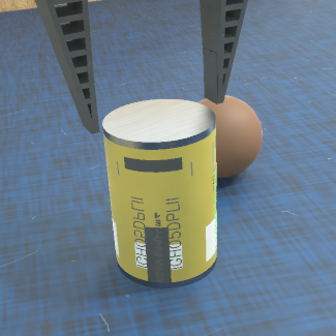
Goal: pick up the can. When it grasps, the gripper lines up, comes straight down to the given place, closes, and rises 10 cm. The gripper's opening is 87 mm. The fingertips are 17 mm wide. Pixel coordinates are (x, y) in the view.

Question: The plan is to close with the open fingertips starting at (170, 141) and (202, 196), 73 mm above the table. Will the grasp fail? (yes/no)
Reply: no
